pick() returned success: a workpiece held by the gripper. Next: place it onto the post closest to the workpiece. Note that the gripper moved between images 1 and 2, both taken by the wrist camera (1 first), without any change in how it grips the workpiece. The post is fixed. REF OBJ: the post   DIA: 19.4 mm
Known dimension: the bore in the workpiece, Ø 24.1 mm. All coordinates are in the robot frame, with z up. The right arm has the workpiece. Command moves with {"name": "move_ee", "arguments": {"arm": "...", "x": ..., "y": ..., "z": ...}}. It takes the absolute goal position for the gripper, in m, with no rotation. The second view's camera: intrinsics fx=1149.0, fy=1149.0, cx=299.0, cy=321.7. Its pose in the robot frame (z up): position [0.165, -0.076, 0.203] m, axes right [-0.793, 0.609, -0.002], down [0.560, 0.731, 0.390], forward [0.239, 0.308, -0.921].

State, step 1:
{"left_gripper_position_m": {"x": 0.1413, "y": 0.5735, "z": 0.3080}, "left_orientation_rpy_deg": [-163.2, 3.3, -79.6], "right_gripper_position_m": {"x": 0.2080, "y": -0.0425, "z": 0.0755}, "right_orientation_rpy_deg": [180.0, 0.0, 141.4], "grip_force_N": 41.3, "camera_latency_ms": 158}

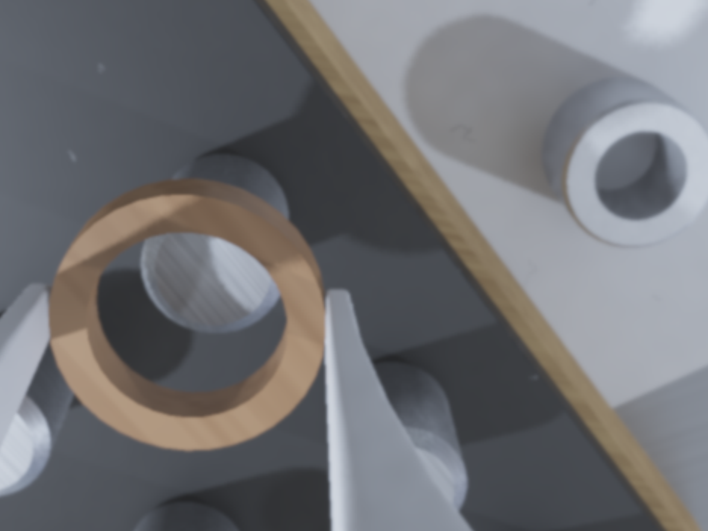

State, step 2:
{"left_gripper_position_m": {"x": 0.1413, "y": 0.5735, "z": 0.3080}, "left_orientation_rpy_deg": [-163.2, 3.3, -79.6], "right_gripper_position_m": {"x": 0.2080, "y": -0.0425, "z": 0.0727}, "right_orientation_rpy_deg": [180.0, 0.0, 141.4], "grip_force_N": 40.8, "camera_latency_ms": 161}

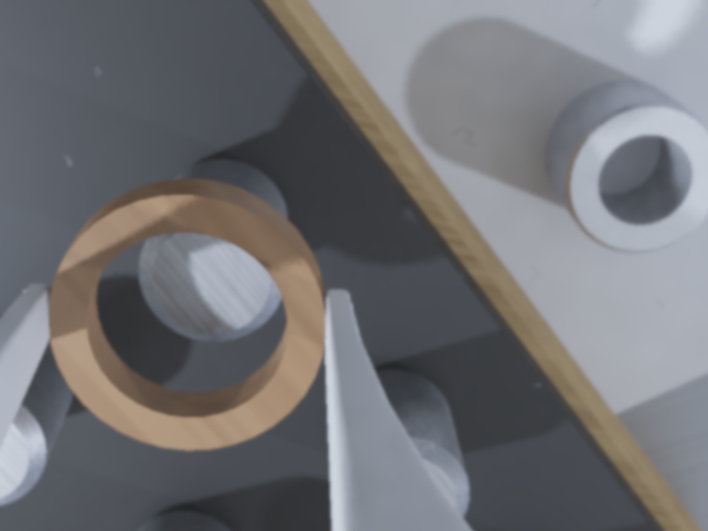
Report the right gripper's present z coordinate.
0.0727 m
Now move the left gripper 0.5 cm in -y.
{"name": "move_ee", "arguments": {"arm": "left", "x": 0.1413, "y": 0.5685, "z": 0.3080}}
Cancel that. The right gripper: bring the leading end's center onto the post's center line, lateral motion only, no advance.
{"name": "move_ee", "arguments": {"arm": "right", "x": 0.2058, "y": -0.0422, "z": 0.0727}}
